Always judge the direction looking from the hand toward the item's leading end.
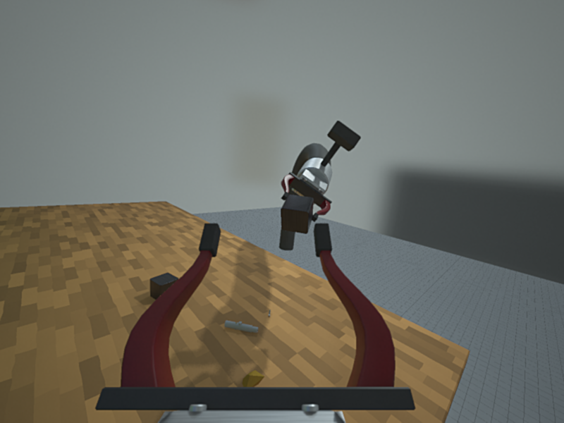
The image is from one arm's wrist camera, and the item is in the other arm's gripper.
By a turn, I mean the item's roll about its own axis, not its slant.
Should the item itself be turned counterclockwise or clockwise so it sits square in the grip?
Counterclockwise
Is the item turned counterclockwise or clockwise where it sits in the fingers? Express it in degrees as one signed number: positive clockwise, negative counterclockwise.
+31.3
